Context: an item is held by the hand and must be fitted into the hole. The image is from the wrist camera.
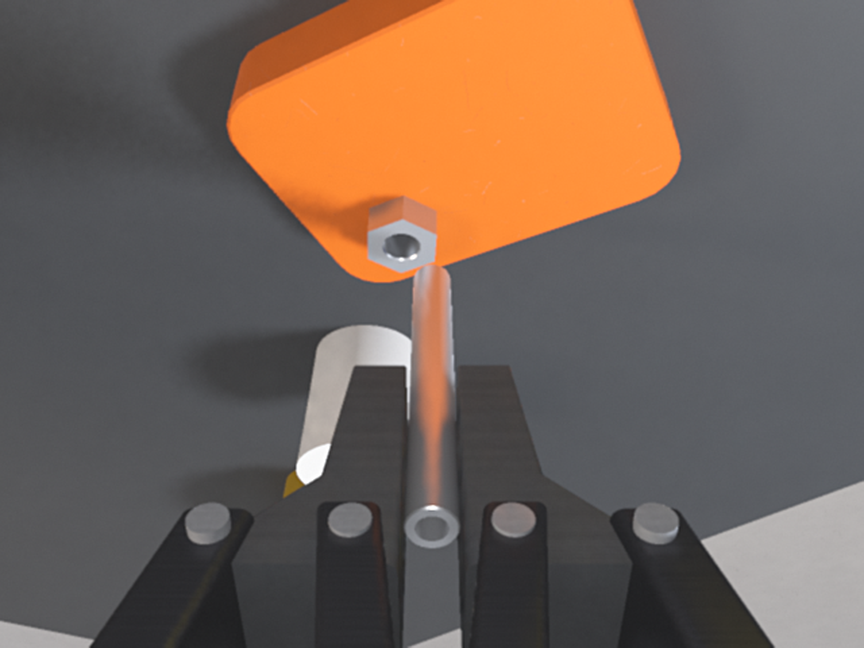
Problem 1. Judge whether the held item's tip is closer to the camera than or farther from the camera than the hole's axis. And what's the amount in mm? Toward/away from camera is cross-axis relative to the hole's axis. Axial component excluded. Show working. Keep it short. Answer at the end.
Tip at (431, 280), hole at (401, 247)
Gap along the axis ≈ 9.4 mm
Pushed straight in, it lands at (432, 246)
Its miss has a component of 1.9 px closer to the camera
Scale that way ≈ 3.35 px/mm
Offset = 1.9 / 3.35 = 0.6 mm
Final answer: 0.6 mm closer
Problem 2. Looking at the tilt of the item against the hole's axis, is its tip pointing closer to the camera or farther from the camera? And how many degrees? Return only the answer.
21° farther
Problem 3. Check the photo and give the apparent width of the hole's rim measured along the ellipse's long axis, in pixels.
36
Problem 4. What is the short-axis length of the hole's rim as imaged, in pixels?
25
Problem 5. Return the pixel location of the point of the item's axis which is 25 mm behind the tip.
(431, 349)
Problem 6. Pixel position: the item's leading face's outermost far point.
(431, 296)
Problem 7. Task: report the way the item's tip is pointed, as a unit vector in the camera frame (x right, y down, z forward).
[0.00, -0.51, 0.86]
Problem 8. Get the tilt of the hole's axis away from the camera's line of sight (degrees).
47
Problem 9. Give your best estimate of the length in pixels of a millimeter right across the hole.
4.9
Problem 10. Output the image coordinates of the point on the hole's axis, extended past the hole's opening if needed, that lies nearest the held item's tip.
(400, 281)
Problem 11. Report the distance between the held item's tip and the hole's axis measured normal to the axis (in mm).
6.3
